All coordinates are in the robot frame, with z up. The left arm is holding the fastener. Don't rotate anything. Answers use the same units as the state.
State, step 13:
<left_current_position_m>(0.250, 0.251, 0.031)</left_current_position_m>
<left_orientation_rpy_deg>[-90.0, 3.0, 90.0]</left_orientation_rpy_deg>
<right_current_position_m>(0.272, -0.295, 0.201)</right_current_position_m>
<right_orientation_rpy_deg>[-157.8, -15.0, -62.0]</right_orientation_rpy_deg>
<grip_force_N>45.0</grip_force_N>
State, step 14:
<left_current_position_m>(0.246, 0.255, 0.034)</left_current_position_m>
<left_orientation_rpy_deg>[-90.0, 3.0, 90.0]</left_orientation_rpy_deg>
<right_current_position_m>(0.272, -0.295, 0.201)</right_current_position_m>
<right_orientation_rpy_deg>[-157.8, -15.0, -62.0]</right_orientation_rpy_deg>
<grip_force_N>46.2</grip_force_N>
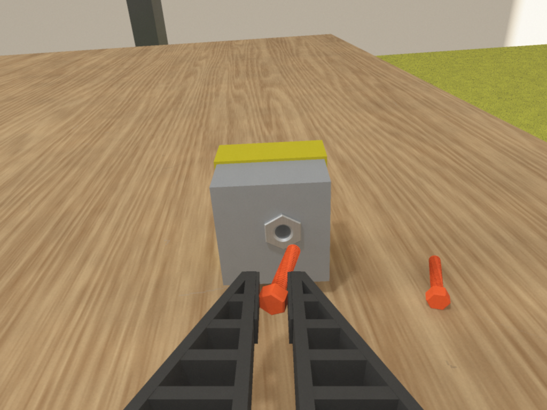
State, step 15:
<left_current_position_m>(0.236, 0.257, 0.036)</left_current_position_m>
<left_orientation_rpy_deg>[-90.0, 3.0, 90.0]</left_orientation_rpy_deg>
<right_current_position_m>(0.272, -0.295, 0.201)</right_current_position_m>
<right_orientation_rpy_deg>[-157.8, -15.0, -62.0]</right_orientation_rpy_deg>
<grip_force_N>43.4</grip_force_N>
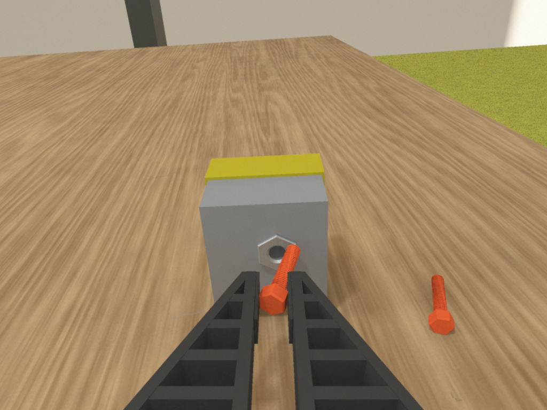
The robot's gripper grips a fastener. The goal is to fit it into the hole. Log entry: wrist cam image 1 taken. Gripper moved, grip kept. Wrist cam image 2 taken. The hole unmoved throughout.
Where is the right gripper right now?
(0.272, -0.295, 0.201)
